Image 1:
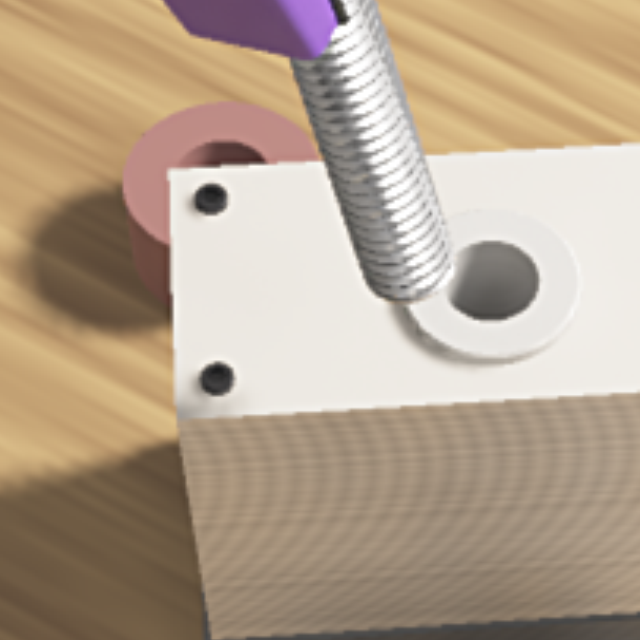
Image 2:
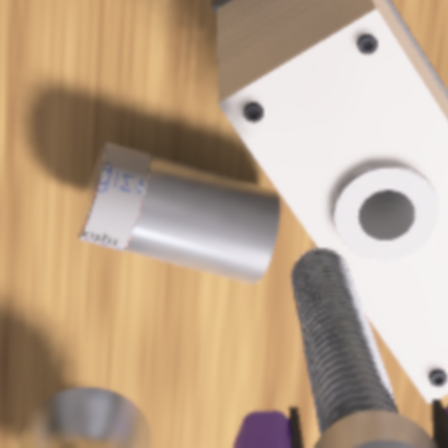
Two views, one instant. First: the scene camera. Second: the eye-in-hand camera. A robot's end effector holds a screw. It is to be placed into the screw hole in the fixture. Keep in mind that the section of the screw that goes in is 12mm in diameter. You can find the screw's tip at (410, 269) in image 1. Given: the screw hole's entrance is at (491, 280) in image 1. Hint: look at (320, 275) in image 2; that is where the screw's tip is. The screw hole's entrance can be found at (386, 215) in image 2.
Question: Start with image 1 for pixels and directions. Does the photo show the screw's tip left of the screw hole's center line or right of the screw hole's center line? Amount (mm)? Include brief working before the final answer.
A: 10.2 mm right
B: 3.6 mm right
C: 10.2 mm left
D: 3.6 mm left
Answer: Tip at (410, 269), screw hole at (491, 280)
Gap along the axis ≈ 23.5 mm
Pushed straight in, it lands at (416, 373)
Its miss has a component of 78.5 px left
Scale that way ≈ 7.7 px/mm
Offset = 78.5 / 7.7 = 10.2 mm
Answer: C

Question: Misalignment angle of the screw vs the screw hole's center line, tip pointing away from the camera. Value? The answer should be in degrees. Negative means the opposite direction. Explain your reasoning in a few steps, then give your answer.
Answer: Tip at (410, 269)
30 mm back along its center line: (357, 106)
If it were straight, that would be at (401, 125)
The difference has a component of 23.3 px farther from the camera
At about 6.91 px/mm, that's 23.3 / 6.91 = 3.4 mm
Its rear end leans asin(3.4 / 30) = 7° that way, so its tip points closer to the camera
Answer: -7

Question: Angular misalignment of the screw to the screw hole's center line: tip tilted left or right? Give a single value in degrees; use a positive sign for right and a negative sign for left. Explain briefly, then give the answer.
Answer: Tip at (410, 269)
30 mm back along its center line: (357, 106)
If it were straight, that would be at (401, 125)
The difference has a component of 43.8 px left
At about 8.53 px/mm, that's 43.8 / 8.53 = 5.1 mm
Its rear end leans asin(5.1 / 30) = 10° that way, so its tip points right
Answer: 10

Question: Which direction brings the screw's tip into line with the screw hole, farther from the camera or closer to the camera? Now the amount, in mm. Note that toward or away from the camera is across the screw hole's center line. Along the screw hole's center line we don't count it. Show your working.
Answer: Image 1: tip at (410, 269), screw hole at (491, 280)
Image 2: tip at (320, 275), screw hole at (386, 215)
Let g be the gap along the axis, d the offset away from image 1's camera, and s the offset to the right in image 1
s ≈ -10.2 mm
In image 1 it looks 1.6 mm out along the axis: 0.56 g + 0.83 d + 0.01 s = 1.6
In image 2 it looks 7.3 mm out along the axis: 0.54 g - 0.21 d + 0.81 s = 7.3
Solving: g = 23.5 mm, d = -13.8 mm
Answer: 13.8 mm farther
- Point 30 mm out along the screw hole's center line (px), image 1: (487, 145)
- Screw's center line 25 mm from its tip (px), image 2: (336, 336)
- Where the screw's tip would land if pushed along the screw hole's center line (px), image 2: (309, 210)
